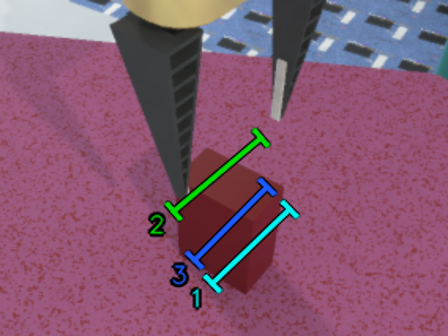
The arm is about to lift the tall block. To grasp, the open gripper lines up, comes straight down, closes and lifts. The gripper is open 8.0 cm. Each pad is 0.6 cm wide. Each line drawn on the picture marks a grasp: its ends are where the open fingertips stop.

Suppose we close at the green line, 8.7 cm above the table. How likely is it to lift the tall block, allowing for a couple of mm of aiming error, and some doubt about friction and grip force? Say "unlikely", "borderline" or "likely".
unlikely
